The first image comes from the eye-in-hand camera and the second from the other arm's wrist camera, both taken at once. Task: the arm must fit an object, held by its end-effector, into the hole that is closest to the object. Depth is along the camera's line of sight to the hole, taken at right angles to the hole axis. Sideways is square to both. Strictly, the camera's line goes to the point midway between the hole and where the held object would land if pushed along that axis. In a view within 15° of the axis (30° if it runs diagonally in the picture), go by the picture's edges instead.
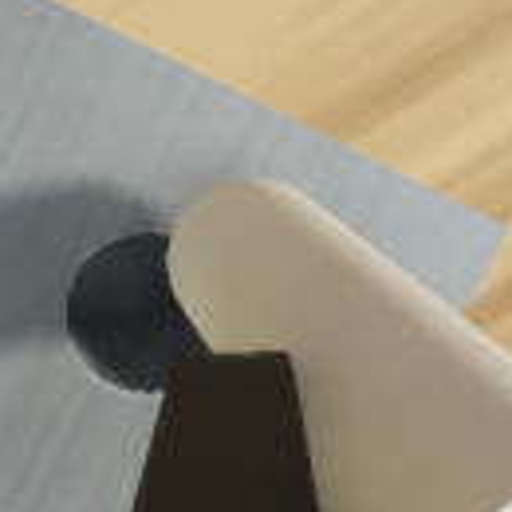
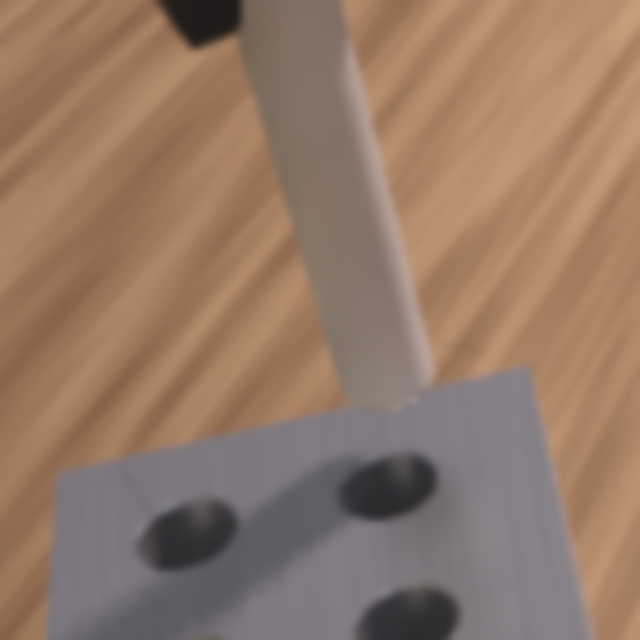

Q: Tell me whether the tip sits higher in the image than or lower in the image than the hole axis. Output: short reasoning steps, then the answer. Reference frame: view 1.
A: Tip at (249, 257), hole at (148, 314)
Gap along the axis ≈ 11.6 mm
Pushed straight in, it lands at (232, 243)
Its miss has a component of 71.9 px toward the top of the picture
Scale that way ≈ 11.77 px/mm
Offset = 71.9 / 11.77 = 6.1 mm
Final answer: higher

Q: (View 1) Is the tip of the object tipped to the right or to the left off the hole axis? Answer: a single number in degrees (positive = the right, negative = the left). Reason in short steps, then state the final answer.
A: Tip at (249, 257)
50 mm back along its center line: (361, 378)
If it were straight, that would be at (349, 344)
The difference has a component of 13.1 px to the right
At about 16.86 px/mm, that's 13.1 / 16.86 = 0.8 mm
Its rear end leans asin(0.8 / 50) = 1° that way, so its tip points to the left
Final answer: -1

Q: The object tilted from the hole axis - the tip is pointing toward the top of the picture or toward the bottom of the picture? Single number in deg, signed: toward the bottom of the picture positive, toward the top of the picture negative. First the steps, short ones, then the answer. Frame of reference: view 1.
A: Tip at (249, 257)
50 mm back along its center line: (361, 378)
If it were straight, that would be at (349, 344)
The difference has a component of 33.5 px toward the bottom of the picture
At about 16.33 px/mm, that's 33.5 / 16.33 = 2.1 mm
Its rear end leans asin(2.1 / 50) = 2° that way, so its tip points toward the top of the picture
Final answer: -2
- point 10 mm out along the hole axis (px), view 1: (158, 329)
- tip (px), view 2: (388, 383)
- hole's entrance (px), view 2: (388, 485)
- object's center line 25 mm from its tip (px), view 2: (351, 248)
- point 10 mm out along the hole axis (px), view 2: (371, 434)
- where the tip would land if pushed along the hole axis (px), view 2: (407, 442)

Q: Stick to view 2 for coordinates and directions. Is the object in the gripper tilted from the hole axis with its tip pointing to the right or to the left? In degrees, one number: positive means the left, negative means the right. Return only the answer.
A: 2

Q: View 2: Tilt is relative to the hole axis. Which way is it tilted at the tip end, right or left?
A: left
